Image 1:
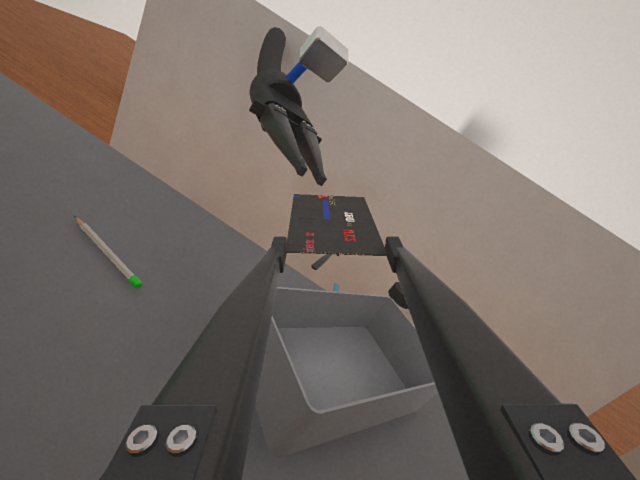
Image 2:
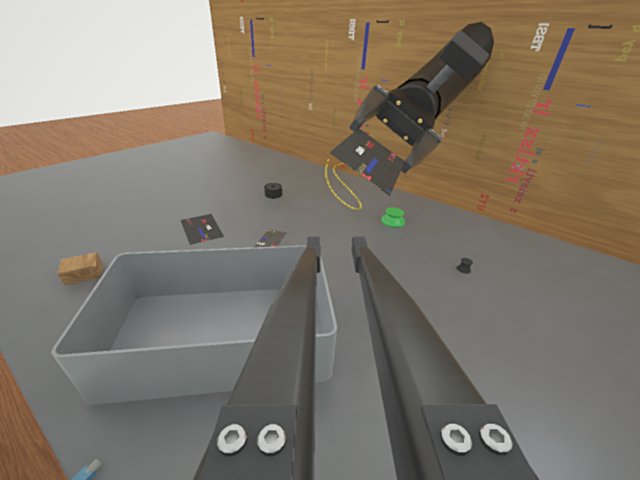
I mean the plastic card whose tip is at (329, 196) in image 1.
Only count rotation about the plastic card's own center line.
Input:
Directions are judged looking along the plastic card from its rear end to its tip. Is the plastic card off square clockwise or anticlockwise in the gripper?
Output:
clockwise
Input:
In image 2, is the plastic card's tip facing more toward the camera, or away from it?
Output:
toward
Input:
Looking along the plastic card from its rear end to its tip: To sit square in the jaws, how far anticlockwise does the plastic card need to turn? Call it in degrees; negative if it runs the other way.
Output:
3
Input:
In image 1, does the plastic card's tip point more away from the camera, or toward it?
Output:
away
